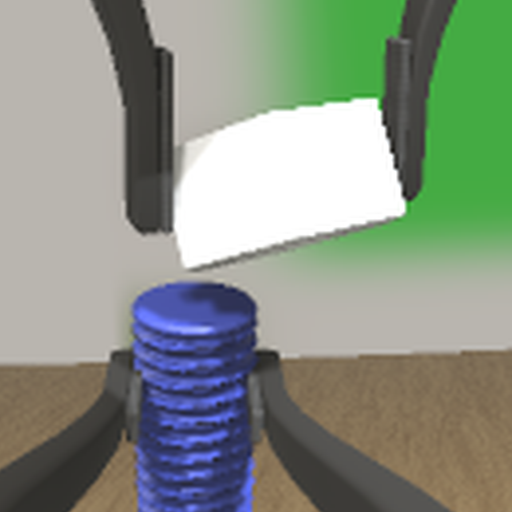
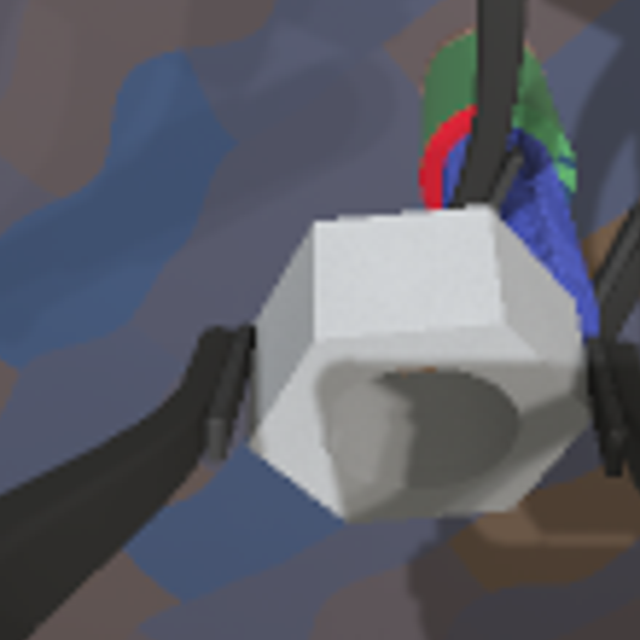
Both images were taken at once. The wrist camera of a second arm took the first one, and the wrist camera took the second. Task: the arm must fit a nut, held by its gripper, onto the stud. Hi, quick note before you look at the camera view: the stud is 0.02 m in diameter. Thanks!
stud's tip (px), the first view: (194, 303)
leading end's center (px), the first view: (294, 245)
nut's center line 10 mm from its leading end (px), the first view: (277, 180)
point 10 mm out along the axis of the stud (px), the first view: (194, 241)
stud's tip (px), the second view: (521, 339)
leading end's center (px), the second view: (412, 314)
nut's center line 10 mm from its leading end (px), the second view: (417, 381)
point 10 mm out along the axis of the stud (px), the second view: (526, 371)
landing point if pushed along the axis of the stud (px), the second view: (413, 285)
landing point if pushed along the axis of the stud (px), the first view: (292, 305)
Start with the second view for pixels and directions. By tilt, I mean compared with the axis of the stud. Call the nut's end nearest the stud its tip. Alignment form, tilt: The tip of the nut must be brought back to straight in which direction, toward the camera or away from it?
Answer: The tip must be brought back 27° away from the camera.
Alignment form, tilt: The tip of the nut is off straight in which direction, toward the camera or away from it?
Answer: The tip is off straight by 27° toward the camera.
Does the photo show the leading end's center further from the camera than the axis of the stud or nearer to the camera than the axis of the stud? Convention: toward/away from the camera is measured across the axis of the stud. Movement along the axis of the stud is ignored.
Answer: nearer
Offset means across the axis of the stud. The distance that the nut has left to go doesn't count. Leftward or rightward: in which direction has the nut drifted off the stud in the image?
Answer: Leftward
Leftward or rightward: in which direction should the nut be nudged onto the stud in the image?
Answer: Rightward
